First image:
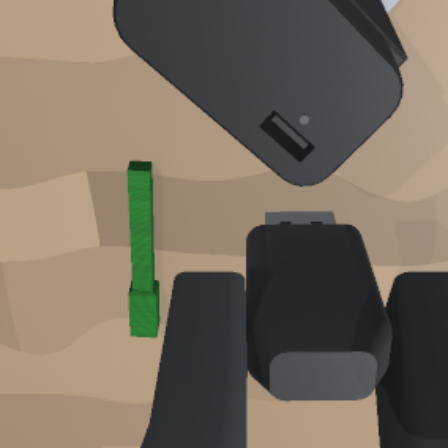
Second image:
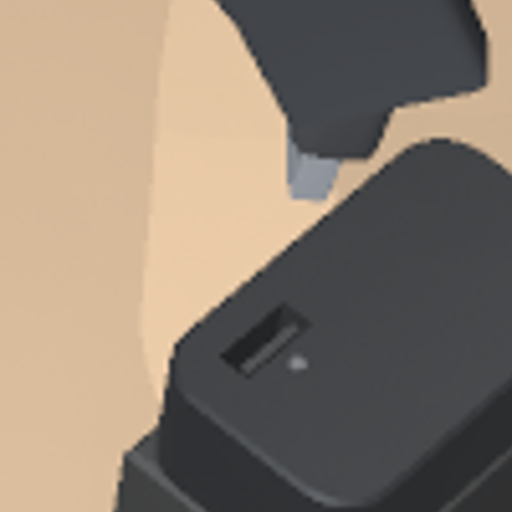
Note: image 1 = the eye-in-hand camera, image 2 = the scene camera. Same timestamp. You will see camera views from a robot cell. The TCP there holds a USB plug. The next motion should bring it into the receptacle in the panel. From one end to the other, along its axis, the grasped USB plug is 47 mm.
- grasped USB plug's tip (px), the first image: (298, 223)
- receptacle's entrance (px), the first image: (287, 137)
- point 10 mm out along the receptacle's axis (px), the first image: (288, 157)
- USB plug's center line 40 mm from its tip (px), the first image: (317, 344)
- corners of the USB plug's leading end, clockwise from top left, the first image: (264, 211), (333, 210), (332, 234), (264, 235)
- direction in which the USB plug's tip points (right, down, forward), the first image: [-0.02, -0.57, 0.82]
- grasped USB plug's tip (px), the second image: (305, 160)
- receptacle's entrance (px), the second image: (265, 340)
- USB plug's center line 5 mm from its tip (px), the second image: (316, 135)
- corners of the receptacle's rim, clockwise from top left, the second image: (218, 356), (283, 301), (312, 323), (247, 379)
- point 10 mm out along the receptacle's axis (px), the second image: (275, 291)
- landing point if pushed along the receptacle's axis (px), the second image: (267, 346)
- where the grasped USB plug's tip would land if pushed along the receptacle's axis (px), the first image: (291, 136)
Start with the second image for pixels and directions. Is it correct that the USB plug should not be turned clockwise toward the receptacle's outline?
No
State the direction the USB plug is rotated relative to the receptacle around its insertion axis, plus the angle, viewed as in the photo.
counterclockwise, 42°
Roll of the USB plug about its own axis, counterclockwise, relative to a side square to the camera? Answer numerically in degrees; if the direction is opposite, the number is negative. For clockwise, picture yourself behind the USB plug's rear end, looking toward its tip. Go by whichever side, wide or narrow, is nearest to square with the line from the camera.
18
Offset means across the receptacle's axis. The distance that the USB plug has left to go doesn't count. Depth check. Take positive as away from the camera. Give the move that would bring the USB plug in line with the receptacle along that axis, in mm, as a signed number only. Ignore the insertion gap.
+0.9
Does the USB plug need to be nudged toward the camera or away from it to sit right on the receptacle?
Away from it
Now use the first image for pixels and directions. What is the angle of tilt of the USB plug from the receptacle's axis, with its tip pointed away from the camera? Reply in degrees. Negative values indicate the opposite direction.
6
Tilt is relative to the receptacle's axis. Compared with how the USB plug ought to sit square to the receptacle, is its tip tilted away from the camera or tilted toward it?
Away from the camera
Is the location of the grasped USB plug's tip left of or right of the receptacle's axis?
right
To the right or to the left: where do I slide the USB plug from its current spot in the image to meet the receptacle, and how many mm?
To the left, 0.9 mm
